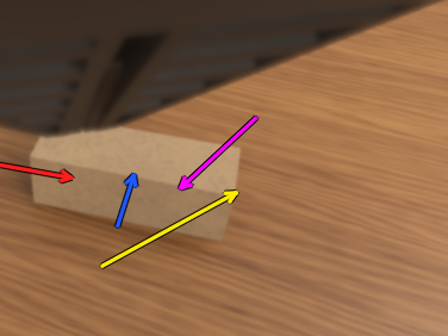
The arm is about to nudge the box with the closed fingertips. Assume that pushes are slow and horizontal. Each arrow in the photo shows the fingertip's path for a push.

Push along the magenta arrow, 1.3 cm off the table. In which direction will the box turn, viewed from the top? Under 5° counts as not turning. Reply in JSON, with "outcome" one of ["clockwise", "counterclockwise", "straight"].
{"outcome": "clockwise"}
